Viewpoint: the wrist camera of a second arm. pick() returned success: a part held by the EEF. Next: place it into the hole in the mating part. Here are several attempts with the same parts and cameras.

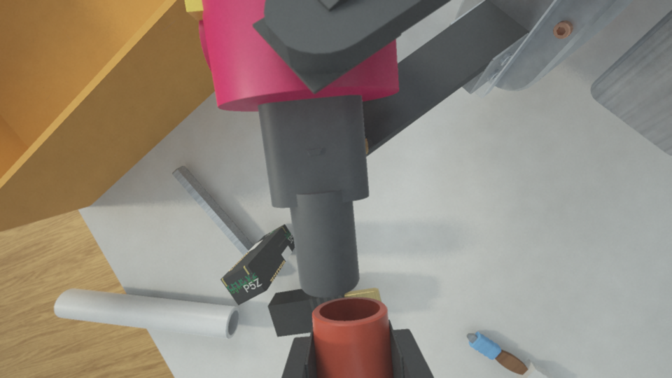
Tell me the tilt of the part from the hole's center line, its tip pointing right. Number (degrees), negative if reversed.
1
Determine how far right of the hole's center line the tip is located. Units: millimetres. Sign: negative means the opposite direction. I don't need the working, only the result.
-4.6
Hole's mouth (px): x=349, y=308
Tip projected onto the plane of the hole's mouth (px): x=332, y=310

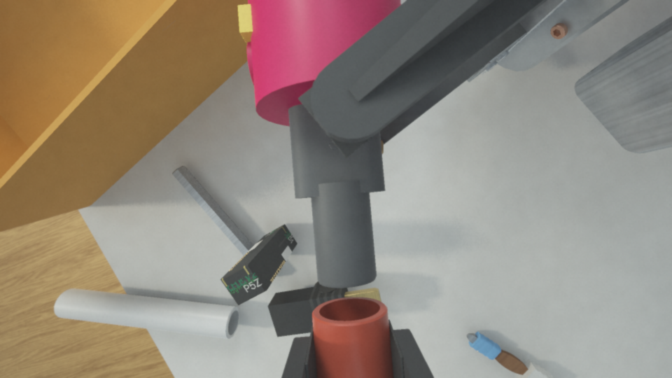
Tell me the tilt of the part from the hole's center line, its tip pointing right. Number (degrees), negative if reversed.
0
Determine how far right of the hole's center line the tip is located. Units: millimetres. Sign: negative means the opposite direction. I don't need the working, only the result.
0.0
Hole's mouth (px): x=349, y=308
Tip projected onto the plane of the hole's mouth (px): x=349, y=308

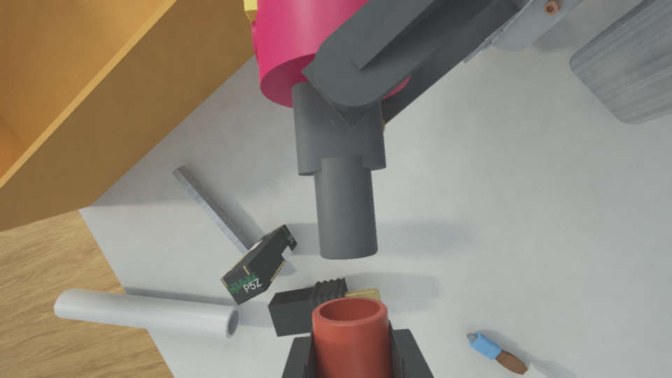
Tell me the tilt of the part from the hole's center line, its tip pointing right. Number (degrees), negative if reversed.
0
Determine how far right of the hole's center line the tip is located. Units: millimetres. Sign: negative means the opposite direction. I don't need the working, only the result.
1.1
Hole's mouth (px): x=349, y=308
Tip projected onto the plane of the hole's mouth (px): x=353, y=306

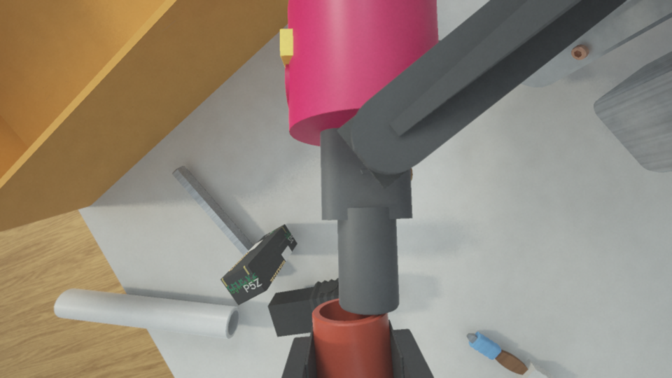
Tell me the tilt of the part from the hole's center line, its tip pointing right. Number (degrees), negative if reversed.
-3
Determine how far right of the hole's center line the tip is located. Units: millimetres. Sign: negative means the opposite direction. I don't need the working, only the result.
5.3
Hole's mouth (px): x=349, y=308
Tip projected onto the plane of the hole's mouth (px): x=369, y=307

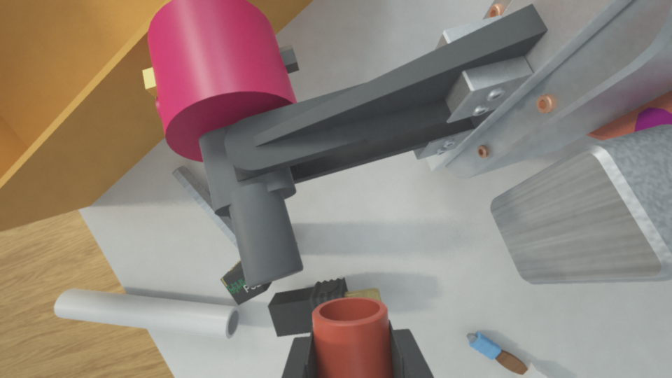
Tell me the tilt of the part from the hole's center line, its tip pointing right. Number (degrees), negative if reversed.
12
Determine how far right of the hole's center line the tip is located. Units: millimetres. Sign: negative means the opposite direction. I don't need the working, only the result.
-19.0
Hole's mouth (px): x=349, y=308
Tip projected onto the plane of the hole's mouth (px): x=278, y=311

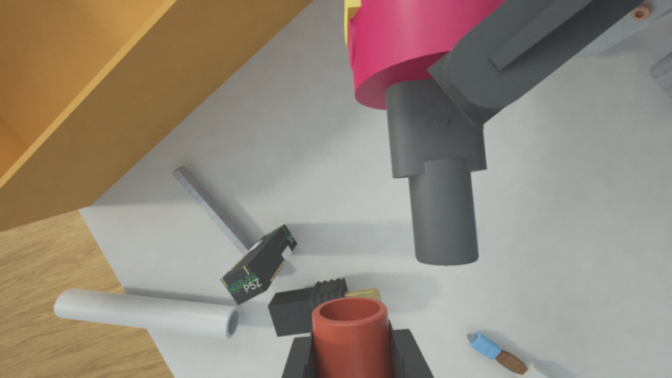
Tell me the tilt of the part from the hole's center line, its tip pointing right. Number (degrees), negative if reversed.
0
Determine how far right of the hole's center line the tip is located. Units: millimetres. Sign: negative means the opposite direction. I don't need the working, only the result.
26.5
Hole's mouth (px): x=349, y=308
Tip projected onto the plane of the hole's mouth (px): x=450, y=301

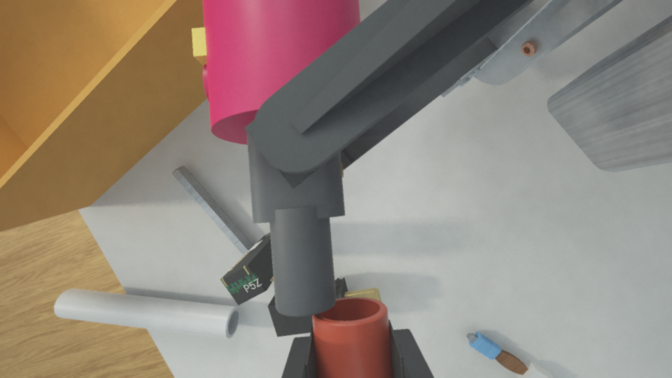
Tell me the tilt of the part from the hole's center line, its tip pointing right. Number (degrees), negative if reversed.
0
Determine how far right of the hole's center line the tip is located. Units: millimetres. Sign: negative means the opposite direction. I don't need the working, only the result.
-11.3
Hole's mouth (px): x=349, y=308
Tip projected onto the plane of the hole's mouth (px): x=307, y=313

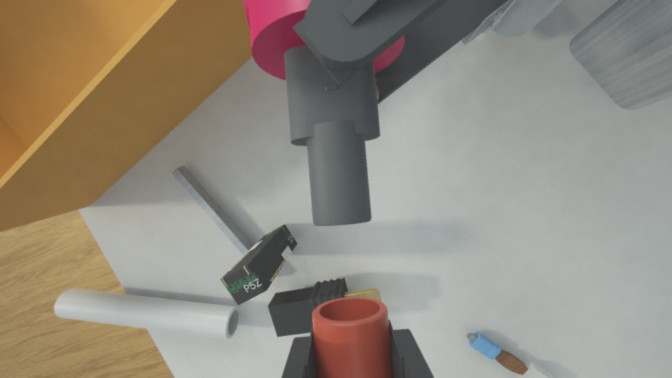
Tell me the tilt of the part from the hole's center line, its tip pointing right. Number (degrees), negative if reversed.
0
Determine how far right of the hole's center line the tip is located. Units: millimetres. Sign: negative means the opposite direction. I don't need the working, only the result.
0.0
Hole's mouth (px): x=349, y=308
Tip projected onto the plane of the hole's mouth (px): x=349, y=308
